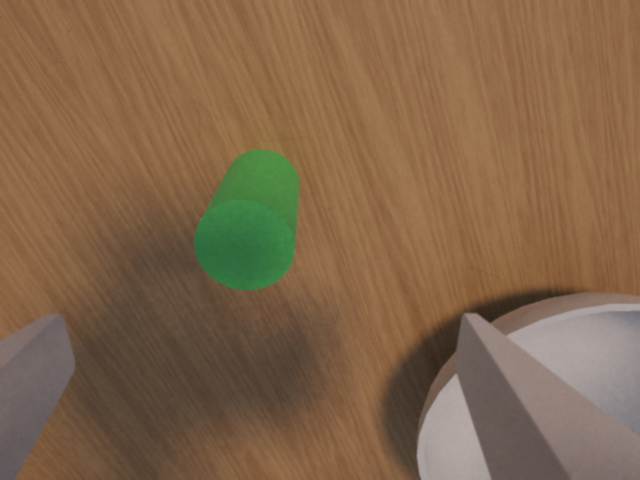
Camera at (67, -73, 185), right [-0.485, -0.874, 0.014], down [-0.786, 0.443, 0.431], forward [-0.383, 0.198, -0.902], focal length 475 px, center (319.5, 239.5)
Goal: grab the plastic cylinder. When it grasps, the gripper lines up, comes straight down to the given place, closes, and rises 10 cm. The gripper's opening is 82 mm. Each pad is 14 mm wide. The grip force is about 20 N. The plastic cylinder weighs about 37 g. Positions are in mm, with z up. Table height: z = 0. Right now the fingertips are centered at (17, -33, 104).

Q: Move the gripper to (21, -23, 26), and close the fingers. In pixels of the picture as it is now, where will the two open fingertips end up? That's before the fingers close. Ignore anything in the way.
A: (140, 208) and (368, 209)

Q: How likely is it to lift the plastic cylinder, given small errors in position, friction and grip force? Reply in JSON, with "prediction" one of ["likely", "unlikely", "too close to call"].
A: {"prediction": "likely"}

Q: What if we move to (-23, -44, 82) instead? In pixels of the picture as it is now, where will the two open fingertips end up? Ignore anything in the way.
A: (232, 379) and (524, 377)

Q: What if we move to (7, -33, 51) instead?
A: (168, 261) and (425, 261)
